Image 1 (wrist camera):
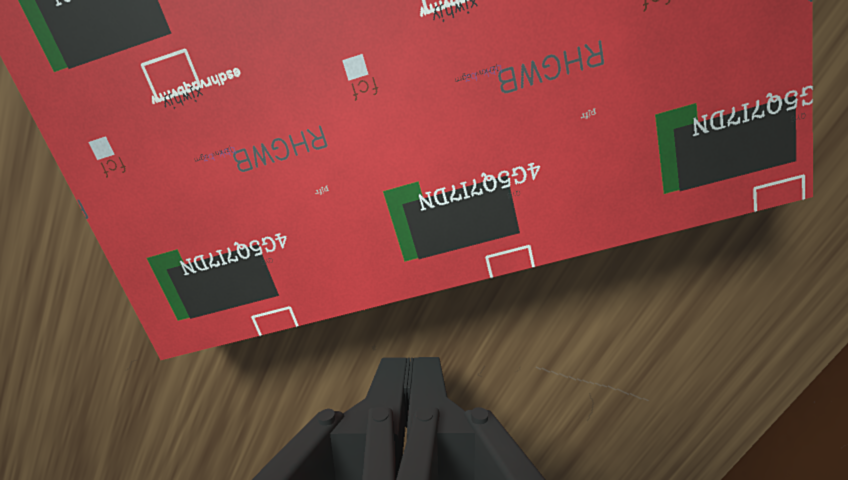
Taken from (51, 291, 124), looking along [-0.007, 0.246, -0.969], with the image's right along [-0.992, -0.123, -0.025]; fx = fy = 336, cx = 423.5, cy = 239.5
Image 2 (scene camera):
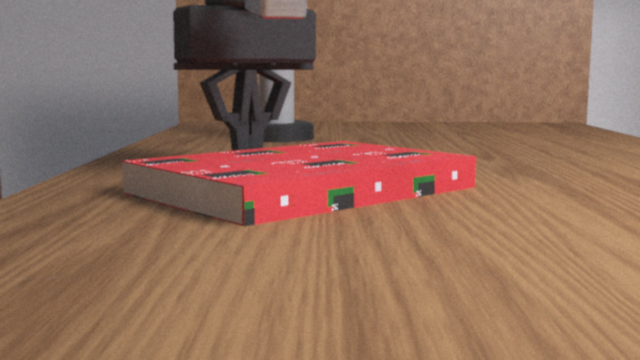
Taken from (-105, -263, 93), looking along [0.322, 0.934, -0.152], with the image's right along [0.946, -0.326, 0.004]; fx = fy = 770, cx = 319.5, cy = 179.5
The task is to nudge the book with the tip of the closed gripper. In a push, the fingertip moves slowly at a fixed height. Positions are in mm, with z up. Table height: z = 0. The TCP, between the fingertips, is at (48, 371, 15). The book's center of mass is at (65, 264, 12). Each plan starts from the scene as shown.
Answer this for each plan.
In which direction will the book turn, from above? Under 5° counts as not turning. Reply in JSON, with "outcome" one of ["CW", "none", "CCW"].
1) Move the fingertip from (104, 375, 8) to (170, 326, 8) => {"outcome": "CW"}
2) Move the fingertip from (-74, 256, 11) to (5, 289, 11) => {"outcome": "CW"}
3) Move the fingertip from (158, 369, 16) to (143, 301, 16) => {"outcome": "CW"}
